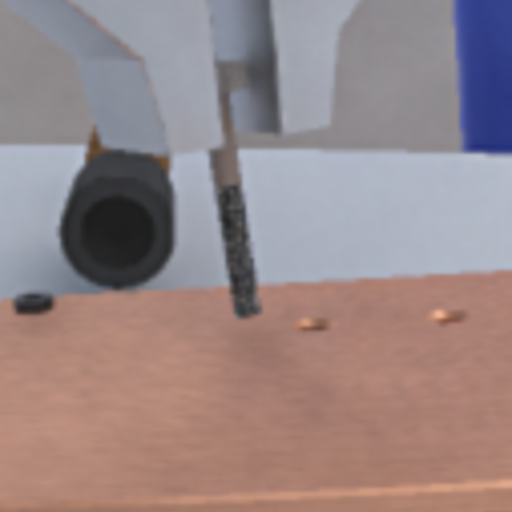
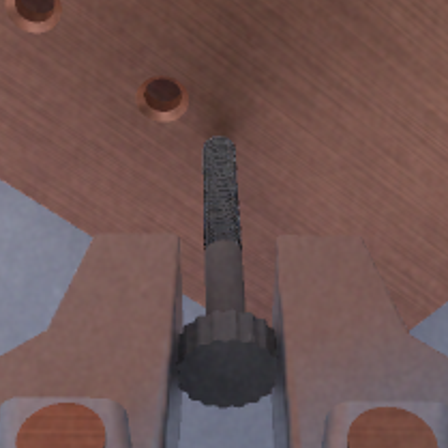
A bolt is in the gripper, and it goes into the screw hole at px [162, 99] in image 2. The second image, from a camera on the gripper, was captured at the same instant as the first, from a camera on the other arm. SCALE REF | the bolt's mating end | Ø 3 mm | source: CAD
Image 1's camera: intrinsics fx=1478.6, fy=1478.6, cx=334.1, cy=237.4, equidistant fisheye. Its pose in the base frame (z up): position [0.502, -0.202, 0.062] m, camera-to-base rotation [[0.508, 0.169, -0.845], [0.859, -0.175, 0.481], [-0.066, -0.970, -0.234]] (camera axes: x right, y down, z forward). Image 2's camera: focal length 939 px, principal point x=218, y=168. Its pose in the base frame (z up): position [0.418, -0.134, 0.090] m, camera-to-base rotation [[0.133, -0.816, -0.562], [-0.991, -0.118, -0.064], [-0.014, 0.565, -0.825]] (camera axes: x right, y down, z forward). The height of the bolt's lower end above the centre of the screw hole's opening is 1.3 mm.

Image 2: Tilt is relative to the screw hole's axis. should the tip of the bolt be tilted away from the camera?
yes

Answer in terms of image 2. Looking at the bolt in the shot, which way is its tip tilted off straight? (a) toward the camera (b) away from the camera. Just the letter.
a

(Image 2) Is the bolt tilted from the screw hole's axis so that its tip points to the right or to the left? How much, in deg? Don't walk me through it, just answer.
3 deg left

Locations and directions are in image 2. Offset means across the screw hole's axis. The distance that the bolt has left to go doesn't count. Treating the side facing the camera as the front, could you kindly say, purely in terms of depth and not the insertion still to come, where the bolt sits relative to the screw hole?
Behind it
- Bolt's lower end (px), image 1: x=247, y=315
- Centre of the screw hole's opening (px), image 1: x=313, y=324
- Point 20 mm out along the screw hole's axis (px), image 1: x=298, y=129
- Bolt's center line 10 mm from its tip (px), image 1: x=233, y=219
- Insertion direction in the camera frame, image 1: [0.07, 0.97, 0.23]
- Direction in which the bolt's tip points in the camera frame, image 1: [0.13, 0.97, 0.21]
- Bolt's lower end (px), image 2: x=218, y=148
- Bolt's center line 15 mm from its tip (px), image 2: x=223, y=266
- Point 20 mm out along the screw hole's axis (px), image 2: x=144, y=243
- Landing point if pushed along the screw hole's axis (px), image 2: x=219, y=140
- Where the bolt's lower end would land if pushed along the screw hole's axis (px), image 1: x=248, y=327

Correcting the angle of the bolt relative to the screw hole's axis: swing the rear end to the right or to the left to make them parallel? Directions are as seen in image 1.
Right

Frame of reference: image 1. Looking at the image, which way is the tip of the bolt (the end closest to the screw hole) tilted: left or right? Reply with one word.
right

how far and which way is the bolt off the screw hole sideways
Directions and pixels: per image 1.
6.5 mm left

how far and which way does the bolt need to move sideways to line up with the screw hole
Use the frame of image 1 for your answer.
6.5 mm right
